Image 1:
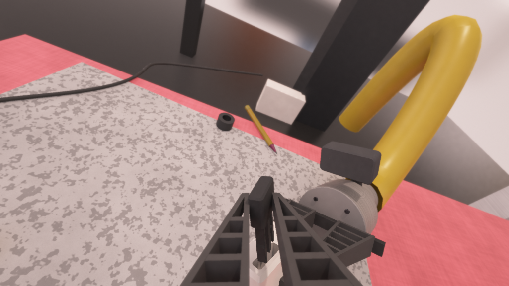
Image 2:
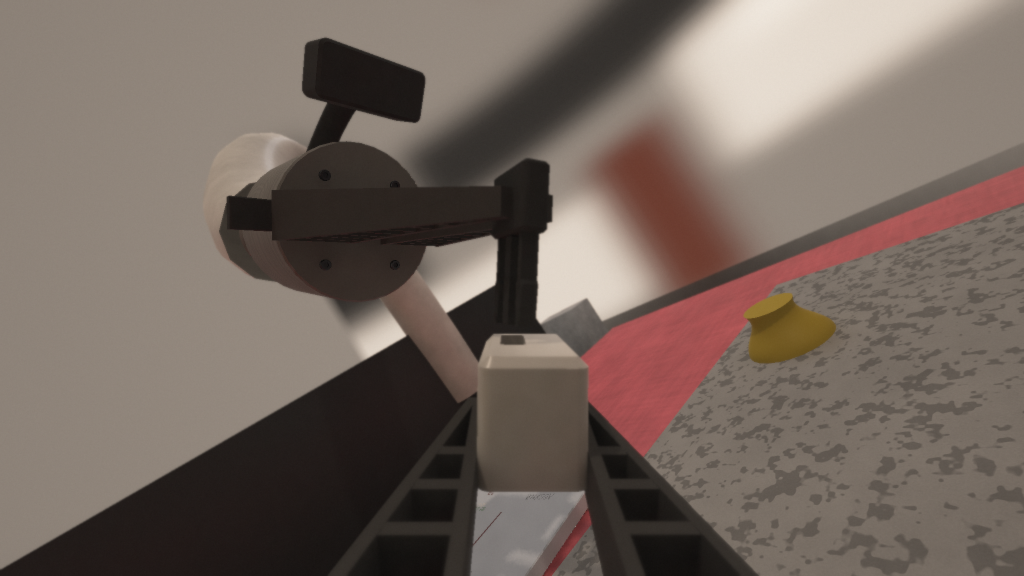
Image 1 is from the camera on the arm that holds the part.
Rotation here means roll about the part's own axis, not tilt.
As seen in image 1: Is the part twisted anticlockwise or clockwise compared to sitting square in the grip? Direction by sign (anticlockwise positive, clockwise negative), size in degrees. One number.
-20

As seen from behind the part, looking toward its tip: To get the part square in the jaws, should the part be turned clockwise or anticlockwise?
Anticlockwise

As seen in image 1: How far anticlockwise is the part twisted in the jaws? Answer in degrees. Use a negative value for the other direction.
-20
